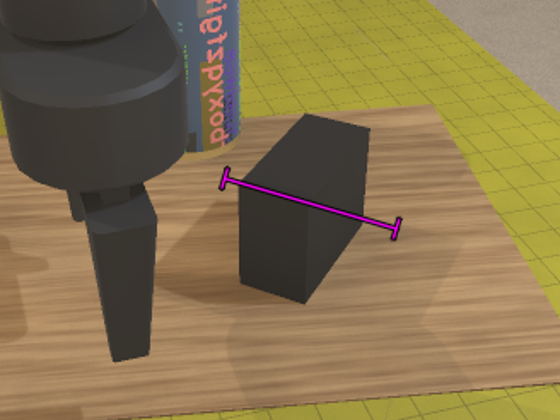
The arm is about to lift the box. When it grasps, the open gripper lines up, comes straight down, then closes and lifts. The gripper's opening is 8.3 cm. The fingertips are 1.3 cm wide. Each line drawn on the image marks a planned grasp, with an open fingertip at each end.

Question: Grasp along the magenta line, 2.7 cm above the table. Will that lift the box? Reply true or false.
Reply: true
